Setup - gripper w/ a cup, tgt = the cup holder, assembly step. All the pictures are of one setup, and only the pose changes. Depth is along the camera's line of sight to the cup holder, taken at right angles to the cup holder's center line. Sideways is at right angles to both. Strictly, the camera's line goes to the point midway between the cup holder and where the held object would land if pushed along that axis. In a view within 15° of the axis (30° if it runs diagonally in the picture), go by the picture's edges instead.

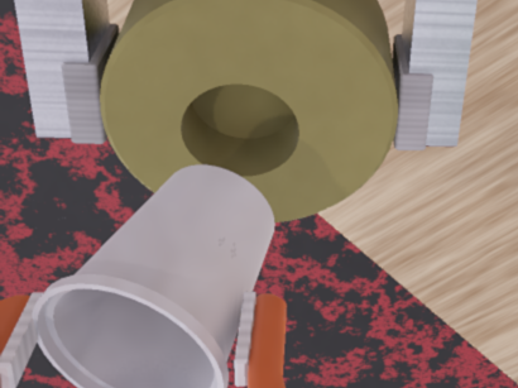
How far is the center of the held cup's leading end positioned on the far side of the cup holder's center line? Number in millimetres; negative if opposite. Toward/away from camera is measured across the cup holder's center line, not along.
1.8
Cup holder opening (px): [240, 132]

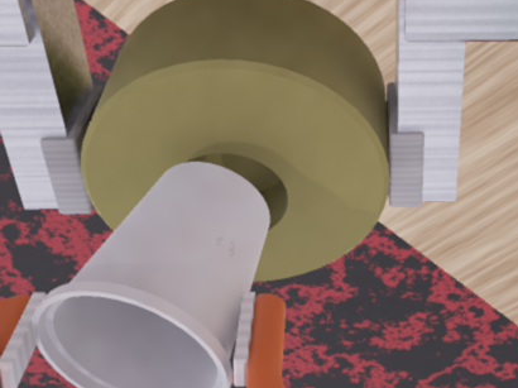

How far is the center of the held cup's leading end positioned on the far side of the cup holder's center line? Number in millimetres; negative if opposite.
-8.0
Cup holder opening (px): [227, 198]

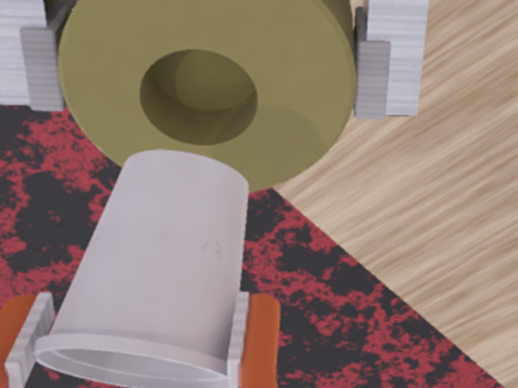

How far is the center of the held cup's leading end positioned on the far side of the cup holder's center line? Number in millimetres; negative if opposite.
-3.2
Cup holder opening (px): [199, 99]

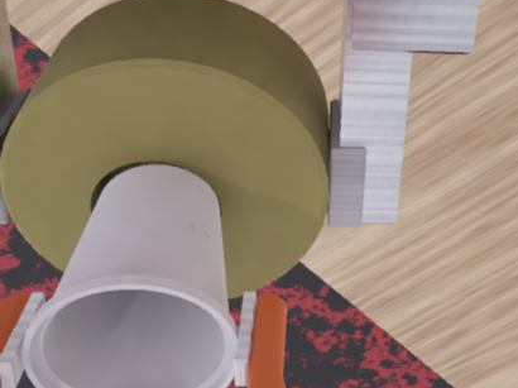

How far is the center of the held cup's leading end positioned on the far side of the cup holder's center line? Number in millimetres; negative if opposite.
-3.2
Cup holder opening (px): [156, 211]

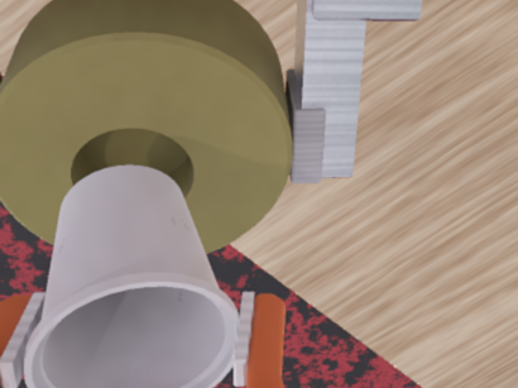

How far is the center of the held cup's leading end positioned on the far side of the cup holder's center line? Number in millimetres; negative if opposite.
-6.5
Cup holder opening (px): [133, 175]

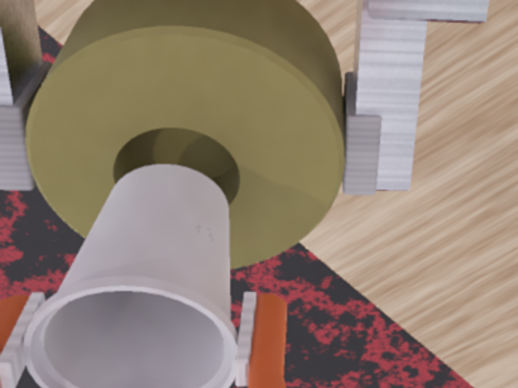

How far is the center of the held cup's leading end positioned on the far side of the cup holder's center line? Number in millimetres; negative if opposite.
0.0
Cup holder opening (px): [177, 177]

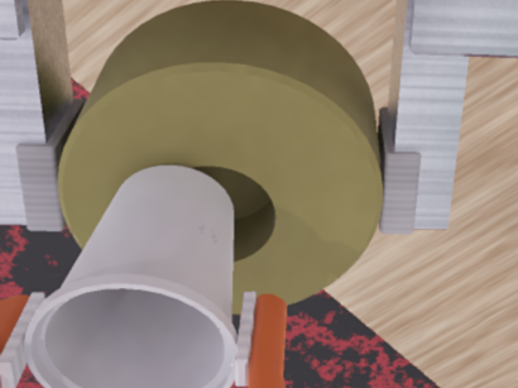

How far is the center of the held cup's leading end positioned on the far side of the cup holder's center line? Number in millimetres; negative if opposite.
-1.4
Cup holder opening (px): [211, 217]

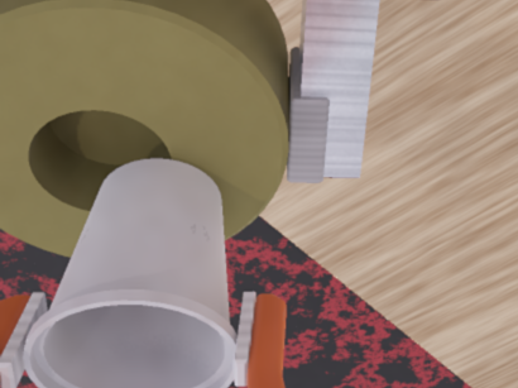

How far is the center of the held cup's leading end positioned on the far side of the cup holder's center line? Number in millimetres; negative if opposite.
6.1
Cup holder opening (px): [101, 164]
